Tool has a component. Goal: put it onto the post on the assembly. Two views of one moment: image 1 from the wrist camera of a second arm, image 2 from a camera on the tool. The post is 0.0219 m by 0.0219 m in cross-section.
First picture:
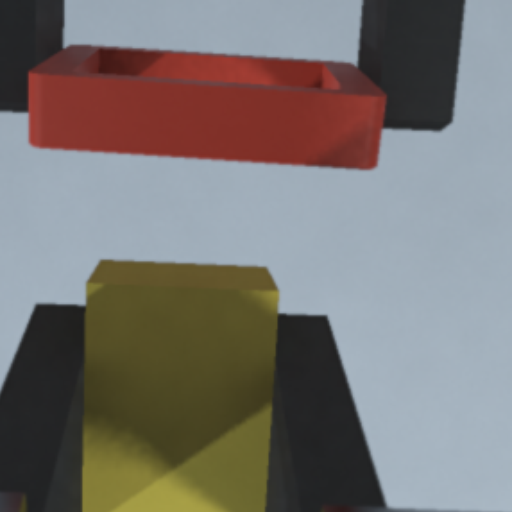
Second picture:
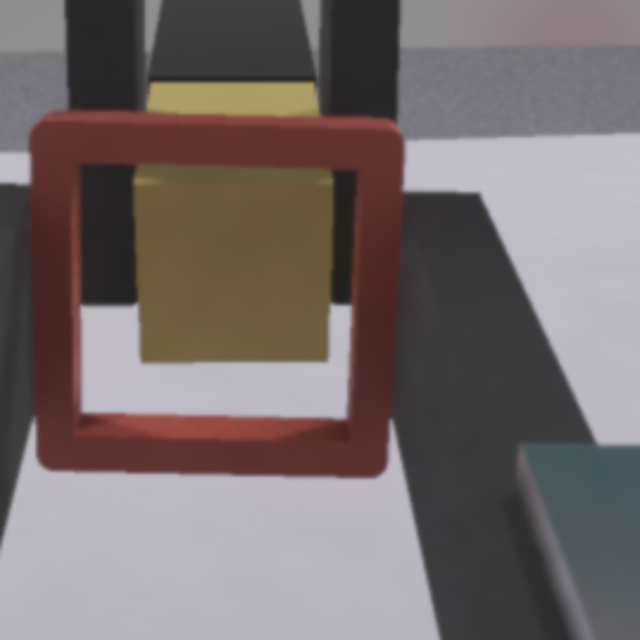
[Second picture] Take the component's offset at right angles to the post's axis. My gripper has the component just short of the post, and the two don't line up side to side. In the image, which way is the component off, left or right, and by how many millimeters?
Left, 1.9 mm
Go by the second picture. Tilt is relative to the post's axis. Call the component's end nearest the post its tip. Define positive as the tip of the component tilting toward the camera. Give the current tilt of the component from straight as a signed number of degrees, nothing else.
-8
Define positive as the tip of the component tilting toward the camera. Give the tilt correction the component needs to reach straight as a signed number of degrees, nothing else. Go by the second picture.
8
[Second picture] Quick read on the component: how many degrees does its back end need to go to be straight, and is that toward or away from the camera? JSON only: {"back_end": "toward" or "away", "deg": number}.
{"back_end": "away", "deg": 8}
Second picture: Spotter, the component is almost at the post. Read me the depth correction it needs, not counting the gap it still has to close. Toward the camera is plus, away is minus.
-5.5 mm
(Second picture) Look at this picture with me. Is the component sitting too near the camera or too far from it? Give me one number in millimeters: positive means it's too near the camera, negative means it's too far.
+5.5 mm
